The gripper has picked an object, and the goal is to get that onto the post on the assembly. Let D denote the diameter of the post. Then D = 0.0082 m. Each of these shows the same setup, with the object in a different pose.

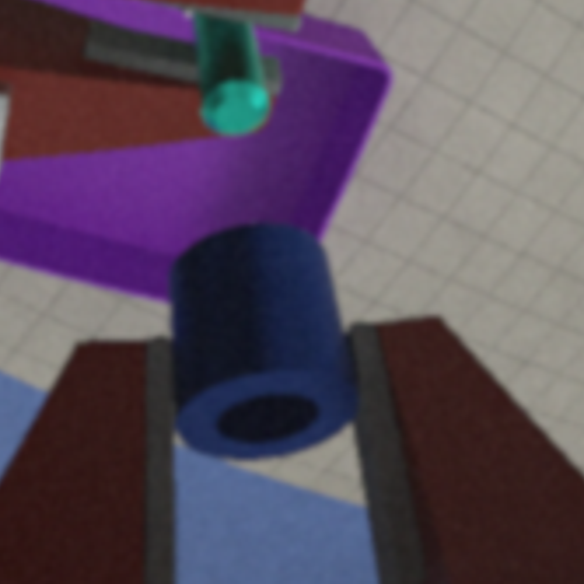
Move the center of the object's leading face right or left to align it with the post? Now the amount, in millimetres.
1.1 mm right

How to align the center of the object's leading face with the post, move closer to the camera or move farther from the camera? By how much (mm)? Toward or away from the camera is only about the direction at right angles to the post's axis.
1.1 mm closer

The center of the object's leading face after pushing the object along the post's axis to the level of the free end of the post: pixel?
(228, 124)

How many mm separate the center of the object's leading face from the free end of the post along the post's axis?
25.1 mm

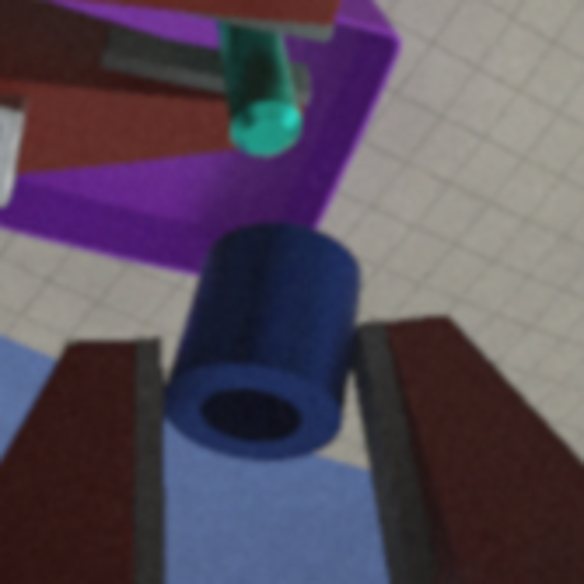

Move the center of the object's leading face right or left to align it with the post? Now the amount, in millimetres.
0.8 mm right

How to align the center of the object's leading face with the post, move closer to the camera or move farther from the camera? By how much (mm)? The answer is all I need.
2.2 mm closer

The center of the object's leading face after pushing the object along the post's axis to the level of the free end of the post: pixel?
(262, 152)

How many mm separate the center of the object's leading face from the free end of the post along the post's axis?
18.7 mm

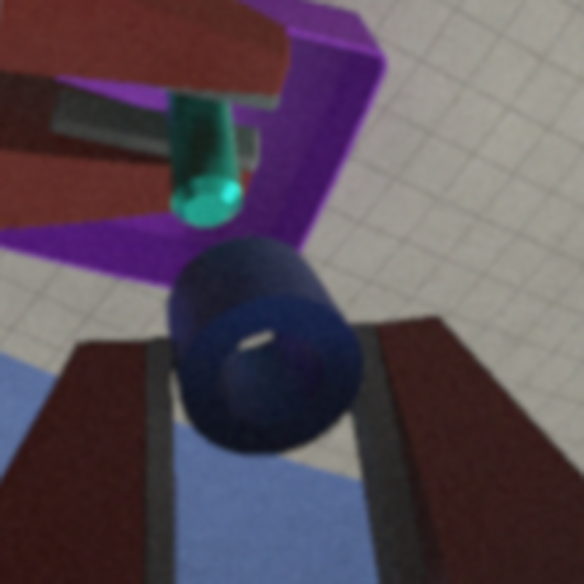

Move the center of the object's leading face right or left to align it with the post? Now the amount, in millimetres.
2.9 mm left

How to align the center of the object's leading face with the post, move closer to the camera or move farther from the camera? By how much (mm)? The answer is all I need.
0.6 mm farther

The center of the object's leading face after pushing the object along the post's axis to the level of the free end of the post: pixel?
(232, 203)

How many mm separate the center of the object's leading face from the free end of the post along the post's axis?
15.7 mm

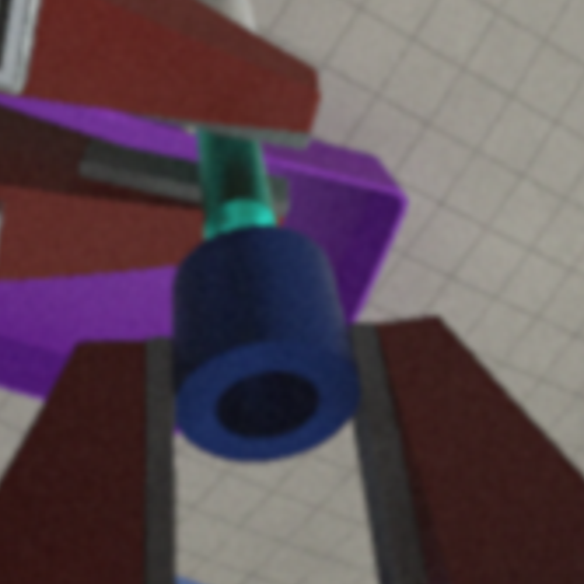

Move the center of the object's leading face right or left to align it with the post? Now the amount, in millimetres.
0.3 mm left

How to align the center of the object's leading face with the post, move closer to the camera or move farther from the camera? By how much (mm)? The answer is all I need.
2.6 mm farther

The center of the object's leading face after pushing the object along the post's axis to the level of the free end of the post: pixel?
(241, 218)

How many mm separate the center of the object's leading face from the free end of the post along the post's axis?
11.9 mm

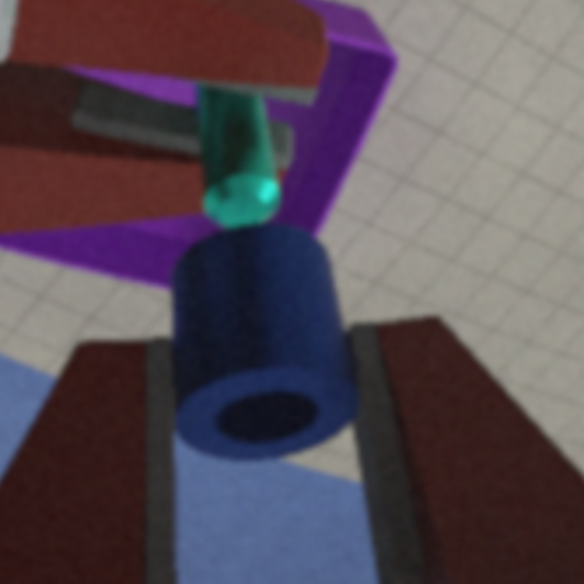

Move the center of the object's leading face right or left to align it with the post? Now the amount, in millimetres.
0.0 mm

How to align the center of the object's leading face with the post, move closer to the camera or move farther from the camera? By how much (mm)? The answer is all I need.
0.0 mm

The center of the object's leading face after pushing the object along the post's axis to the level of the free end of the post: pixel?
(243, 211)

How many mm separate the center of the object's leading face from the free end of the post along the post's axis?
9.1 mm

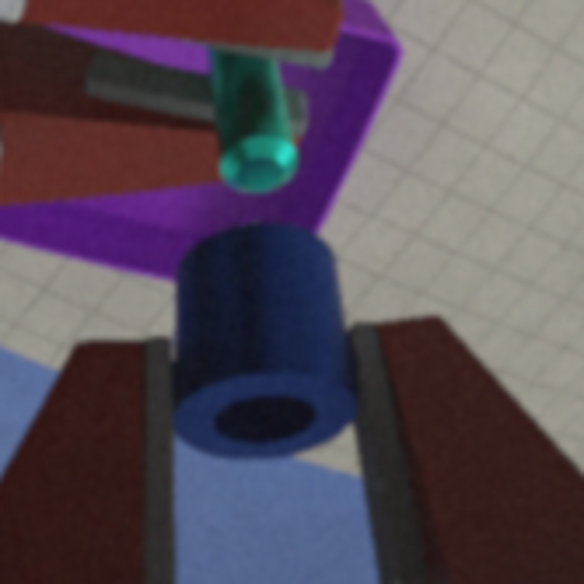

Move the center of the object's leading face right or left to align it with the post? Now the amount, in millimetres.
1.8 mm right

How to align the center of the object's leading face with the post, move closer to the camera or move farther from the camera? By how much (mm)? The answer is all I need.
3.8 mm closer

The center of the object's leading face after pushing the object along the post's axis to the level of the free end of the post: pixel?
(246, 201)

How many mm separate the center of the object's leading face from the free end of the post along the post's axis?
10.3 mm

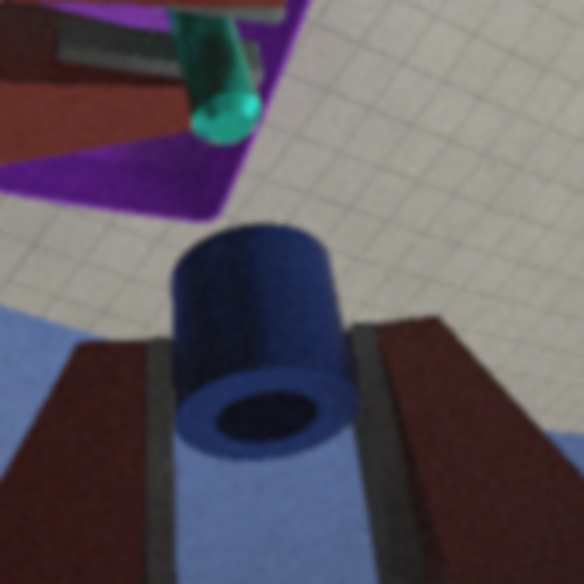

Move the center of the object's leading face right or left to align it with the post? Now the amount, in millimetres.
1.9 mm right

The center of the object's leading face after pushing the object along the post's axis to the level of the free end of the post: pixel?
(213, 131)

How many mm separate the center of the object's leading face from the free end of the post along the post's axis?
21.0 mm

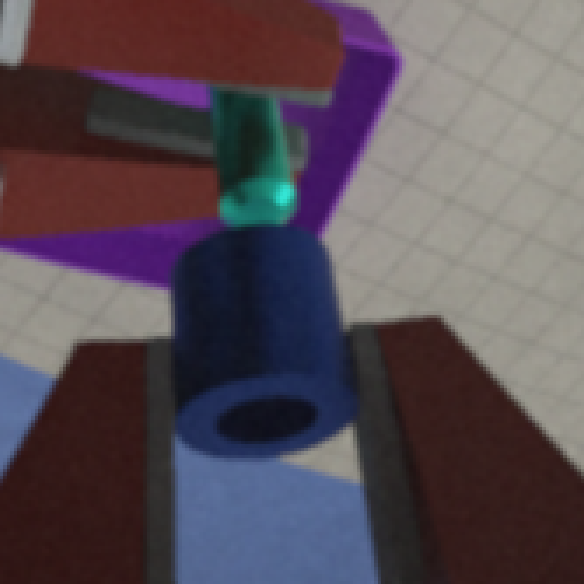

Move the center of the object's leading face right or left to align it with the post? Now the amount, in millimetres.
1.6 mm right

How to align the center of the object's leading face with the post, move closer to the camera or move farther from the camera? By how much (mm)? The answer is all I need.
0.4 mm farther

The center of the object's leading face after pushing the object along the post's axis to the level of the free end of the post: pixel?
(243, 215)

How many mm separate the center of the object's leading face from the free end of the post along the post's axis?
8.0 mm
